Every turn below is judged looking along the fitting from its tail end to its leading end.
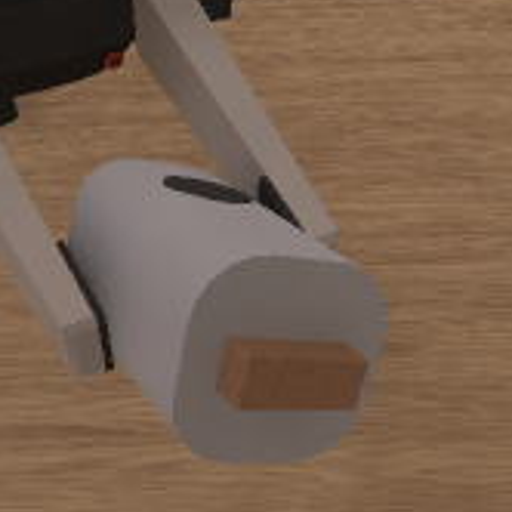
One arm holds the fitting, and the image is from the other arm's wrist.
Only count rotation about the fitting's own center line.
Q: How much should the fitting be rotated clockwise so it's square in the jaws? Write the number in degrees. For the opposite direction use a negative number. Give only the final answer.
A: 24
